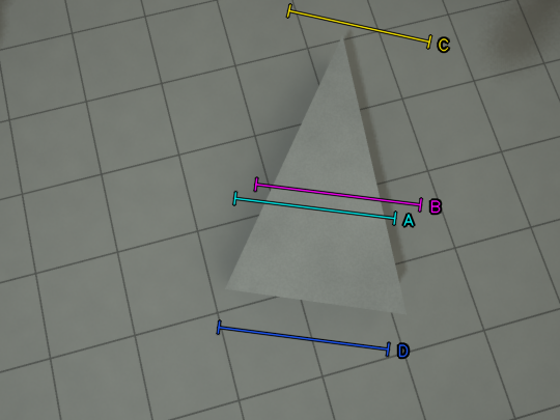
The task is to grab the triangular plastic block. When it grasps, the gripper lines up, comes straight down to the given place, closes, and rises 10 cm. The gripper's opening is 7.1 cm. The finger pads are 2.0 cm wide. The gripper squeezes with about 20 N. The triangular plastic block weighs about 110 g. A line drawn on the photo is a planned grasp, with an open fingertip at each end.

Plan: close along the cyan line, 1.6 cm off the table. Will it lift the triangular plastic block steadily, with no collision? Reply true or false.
true
